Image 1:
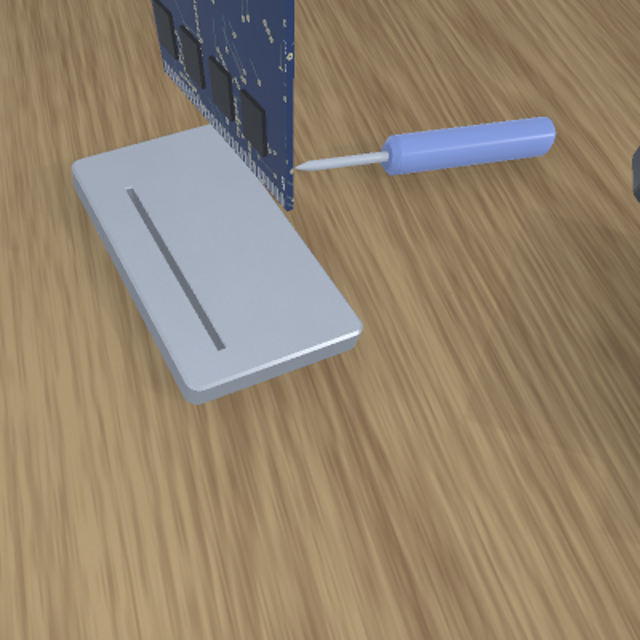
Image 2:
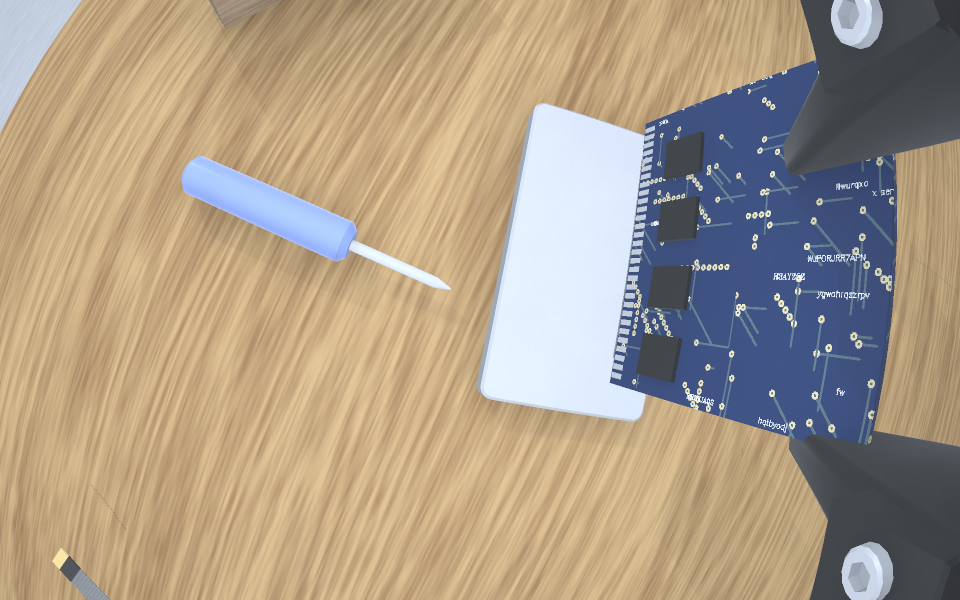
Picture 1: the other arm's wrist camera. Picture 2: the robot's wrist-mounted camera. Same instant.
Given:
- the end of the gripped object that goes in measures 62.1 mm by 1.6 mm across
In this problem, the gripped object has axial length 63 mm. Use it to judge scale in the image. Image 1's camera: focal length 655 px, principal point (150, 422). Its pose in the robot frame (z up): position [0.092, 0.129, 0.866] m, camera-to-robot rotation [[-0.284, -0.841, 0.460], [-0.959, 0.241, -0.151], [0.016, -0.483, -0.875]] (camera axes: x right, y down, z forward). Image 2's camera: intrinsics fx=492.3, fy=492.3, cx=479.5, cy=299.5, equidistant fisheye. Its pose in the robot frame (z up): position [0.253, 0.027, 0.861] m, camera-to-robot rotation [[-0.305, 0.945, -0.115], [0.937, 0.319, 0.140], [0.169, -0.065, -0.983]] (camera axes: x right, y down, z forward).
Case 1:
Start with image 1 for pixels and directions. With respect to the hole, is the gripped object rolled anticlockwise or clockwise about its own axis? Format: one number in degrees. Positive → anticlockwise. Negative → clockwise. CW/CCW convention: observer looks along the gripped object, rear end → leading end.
2

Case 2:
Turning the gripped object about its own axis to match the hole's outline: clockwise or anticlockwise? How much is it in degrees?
Clockwise, 2°

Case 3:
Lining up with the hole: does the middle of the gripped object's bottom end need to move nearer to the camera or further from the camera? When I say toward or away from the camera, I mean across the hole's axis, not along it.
Nearer

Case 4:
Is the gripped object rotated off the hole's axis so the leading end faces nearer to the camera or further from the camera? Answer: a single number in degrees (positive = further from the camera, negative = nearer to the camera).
3

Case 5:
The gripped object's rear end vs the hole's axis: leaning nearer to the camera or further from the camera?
Nearer

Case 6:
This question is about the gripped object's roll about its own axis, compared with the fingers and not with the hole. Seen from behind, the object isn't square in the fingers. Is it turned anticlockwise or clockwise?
clockwise

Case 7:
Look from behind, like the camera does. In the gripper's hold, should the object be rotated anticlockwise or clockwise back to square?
It should be rotated anticlockwise by 11 degrees.

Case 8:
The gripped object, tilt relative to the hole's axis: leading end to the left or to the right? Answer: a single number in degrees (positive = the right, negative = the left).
12

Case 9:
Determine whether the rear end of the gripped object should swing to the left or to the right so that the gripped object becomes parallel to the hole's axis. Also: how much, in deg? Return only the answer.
Right, 12°

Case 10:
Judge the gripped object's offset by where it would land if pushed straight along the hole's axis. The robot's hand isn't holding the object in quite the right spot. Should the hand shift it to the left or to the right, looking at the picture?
It should shift it to the left.
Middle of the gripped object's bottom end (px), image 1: (222, 133)
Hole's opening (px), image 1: (172, 262)
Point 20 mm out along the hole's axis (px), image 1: (175, 205)
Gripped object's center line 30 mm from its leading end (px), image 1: (209, 9)
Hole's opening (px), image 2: (633, 254)
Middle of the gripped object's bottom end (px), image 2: (633, 248)
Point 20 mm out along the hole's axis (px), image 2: (667, 243)
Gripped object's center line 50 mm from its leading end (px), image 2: (824, 234)
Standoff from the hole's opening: 31.2 mm
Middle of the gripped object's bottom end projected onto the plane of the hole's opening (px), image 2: (584, 266)
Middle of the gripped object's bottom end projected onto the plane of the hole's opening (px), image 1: (210, 228)
